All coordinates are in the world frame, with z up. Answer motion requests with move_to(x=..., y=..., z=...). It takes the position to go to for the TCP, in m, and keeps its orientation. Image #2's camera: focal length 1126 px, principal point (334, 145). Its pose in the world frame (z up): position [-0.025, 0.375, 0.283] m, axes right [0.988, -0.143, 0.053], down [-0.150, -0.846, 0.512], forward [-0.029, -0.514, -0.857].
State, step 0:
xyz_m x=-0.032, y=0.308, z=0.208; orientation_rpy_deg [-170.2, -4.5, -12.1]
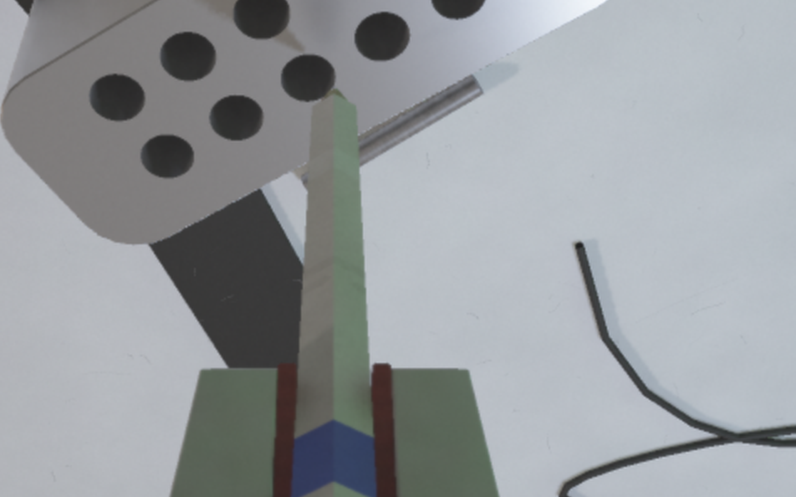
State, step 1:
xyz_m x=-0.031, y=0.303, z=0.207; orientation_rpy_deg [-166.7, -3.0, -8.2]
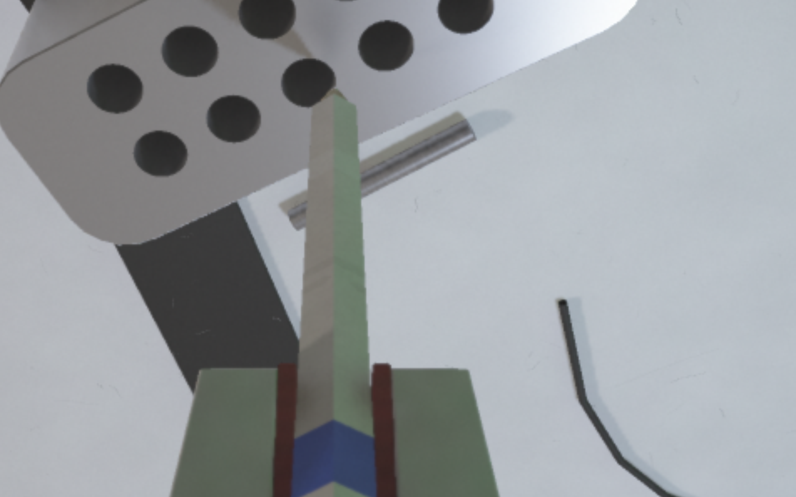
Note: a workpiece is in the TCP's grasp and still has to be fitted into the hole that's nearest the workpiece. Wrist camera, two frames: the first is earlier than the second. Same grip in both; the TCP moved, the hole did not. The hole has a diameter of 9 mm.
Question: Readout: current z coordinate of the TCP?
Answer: 0.207 m

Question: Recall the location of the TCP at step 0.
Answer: x=-0.032, y=0.308, z=0.208
